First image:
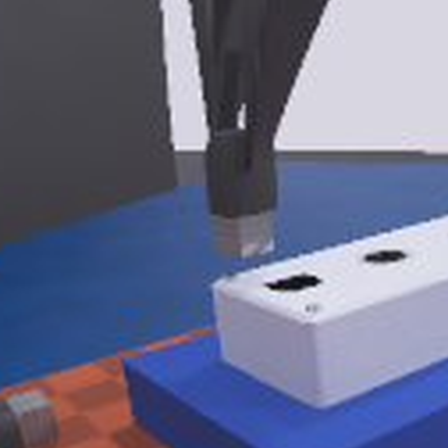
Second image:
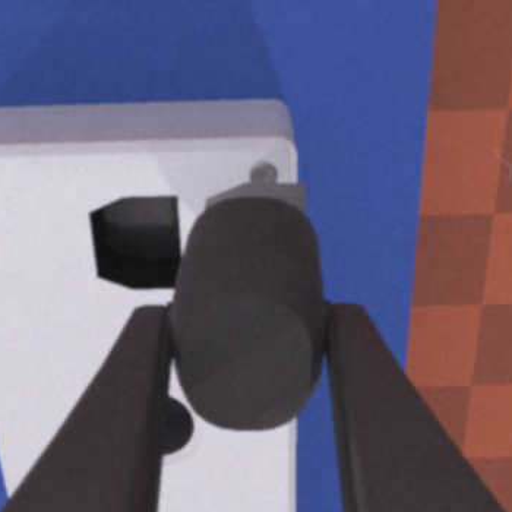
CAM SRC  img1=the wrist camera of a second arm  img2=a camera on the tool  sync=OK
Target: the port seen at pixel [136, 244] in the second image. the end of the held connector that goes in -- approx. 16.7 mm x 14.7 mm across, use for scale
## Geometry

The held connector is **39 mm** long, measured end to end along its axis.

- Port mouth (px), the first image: (295,283)
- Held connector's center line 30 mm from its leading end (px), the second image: (248,330)
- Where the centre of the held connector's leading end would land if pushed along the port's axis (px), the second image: (255,214)
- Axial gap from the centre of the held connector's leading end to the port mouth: 8.5 mm
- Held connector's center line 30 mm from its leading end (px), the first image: (240,158)
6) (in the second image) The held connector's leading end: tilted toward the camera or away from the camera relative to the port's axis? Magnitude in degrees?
Toward, 1.4 deg
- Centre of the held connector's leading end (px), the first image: (246,250)
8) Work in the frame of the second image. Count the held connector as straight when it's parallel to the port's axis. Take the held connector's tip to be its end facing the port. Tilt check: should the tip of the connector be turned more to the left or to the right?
left
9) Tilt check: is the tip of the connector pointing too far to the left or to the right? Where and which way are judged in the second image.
right
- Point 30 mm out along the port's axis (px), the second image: (110,331)
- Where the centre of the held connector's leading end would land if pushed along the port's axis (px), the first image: (249,275)
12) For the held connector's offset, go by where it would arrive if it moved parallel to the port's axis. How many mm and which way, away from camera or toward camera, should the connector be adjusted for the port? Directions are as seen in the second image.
8.7 mm away from the camera.
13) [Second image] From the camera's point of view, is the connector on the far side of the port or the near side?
The near side
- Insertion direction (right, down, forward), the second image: [0.01, -0.50, 0.86]
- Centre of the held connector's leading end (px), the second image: (255,233)
